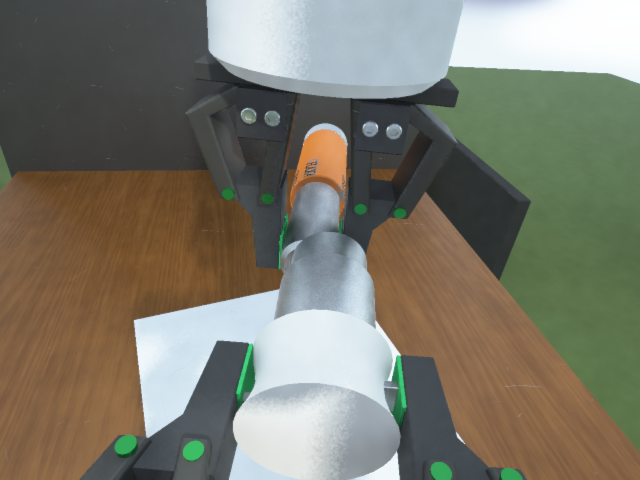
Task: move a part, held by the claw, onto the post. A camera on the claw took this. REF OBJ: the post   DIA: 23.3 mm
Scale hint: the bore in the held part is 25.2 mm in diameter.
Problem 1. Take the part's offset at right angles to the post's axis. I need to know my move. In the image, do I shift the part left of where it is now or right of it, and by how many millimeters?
Left of it, 8 mm

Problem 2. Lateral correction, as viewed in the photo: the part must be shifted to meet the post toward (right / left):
Left

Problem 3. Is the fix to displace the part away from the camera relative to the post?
Yes

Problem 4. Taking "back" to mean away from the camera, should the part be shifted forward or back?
back
